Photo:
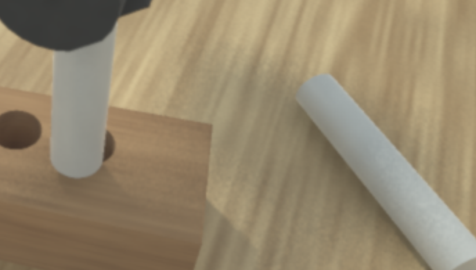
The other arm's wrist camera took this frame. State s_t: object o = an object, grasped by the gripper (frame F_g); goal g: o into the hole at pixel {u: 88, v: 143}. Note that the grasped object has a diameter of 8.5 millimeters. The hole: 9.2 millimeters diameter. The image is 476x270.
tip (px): (76, 156)
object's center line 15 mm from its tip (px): (80, 93)
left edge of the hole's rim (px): (62, 141)
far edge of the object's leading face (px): (78, 136)
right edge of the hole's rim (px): (115, 145)
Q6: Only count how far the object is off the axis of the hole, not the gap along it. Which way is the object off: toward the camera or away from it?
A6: Toward the camera, 5.3 mm.
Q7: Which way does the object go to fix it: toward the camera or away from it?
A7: Away from the camera, 5.3 mm.
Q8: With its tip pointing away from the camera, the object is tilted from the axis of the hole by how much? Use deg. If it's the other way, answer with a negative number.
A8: 0
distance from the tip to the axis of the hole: 5.6 mm
